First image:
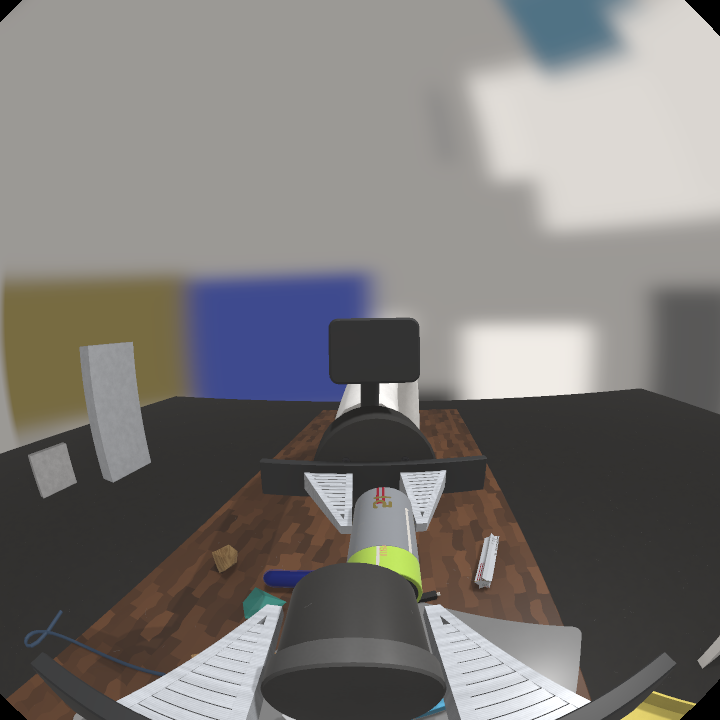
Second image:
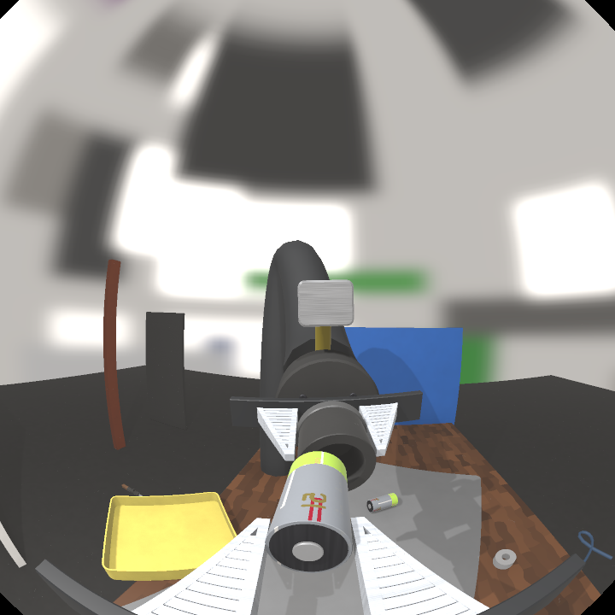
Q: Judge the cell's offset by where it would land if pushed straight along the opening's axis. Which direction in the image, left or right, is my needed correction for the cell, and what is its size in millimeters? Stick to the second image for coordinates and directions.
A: Right, 9.2 mm
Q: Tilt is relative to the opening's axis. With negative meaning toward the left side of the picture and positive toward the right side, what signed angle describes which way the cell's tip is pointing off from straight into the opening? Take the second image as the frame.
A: +4°
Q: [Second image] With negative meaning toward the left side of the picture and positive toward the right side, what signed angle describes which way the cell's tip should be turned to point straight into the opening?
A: -4°
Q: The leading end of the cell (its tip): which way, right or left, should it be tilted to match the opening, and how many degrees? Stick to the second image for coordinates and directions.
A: Left, 4°
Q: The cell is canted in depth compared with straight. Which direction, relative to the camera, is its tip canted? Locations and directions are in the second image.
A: Away from the camera
